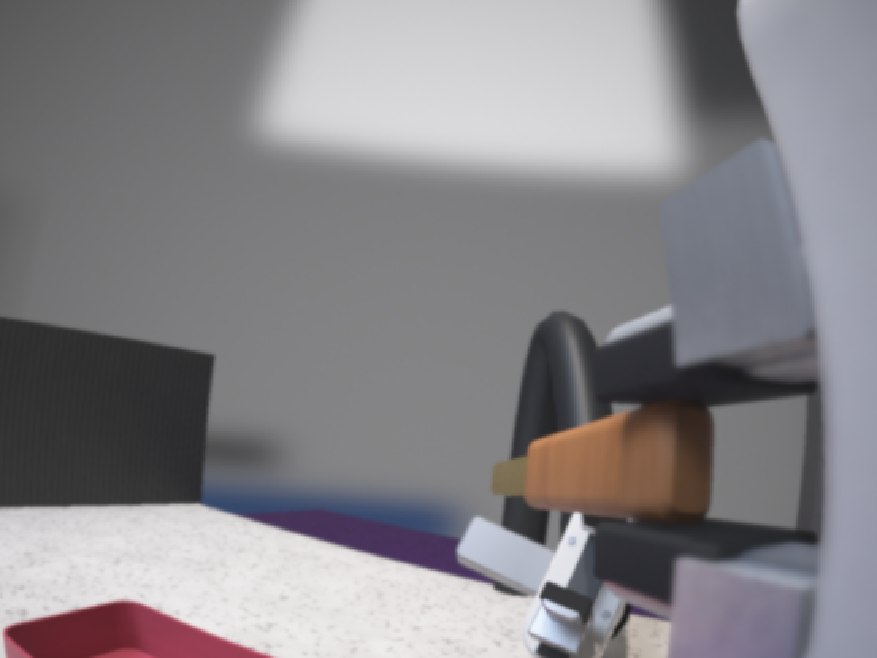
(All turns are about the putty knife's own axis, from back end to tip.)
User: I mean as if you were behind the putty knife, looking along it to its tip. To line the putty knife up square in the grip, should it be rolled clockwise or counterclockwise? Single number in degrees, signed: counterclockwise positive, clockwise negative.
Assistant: 6
